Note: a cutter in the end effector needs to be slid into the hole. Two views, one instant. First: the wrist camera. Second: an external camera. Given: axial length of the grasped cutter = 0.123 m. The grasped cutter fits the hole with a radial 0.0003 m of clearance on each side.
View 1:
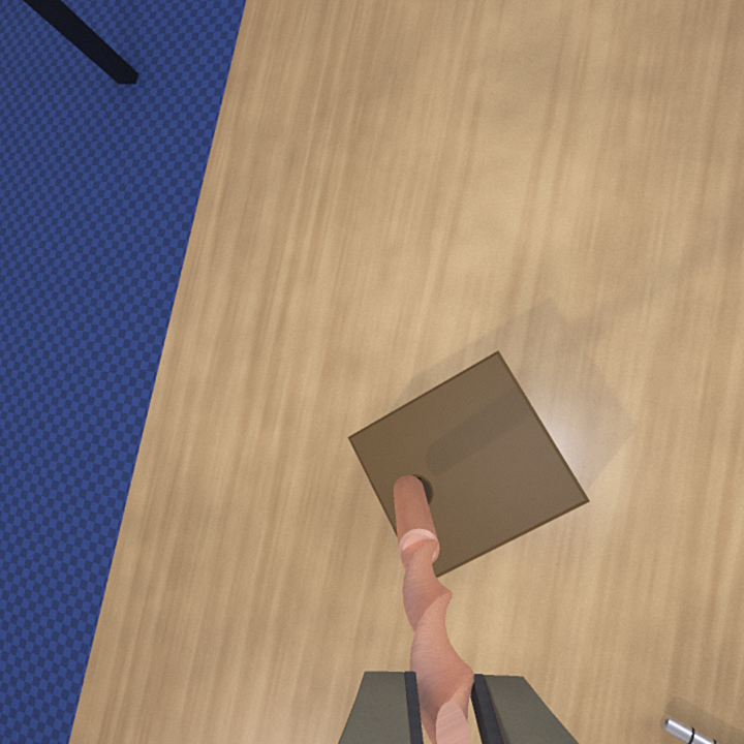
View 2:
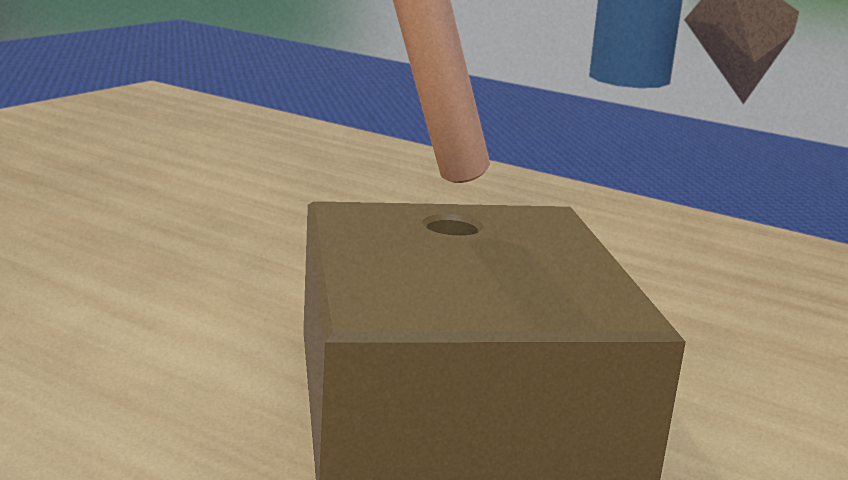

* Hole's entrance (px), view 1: (415, 492)
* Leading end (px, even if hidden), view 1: (408, 489)
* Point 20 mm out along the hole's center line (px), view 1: (403, 496)
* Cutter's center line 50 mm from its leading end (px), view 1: (417, 542)
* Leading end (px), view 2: (466, 172)
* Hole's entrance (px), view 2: (452, 224)
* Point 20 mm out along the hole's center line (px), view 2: (460, 138)
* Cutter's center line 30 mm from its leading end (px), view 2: (433, 47)
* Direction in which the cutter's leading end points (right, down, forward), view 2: [0.24, 0.83, 0.51]
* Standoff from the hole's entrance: 13 mm
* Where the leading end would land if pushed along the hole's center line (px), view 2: (461, 225)
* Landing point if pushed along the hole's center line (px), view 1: (415, 487)
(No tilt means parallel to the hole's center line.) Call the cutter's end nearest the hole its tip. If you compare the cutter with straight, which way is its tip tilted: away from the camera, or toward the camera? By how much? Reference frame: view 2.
Away from the camera, 12 degrees
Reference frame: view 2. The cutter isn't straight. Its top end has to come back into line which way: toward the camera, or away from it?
away
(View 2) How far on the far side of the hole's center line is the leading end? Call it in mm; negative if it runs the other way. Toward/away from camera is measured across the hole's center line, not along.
0
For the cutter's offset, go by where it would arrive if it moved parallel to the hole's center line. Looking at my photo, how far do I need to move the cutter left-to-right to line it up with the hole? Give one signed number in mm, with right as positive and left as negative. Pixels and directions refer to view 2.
-2 mm
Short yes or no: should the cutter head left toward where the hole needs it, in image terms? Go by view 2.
Yes
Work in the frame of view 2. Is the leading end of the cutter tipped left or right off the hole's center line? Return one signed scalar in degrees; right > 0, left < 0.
+17
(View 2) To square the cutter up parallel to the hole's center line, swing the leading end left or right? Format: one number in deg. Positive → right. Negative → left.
-17
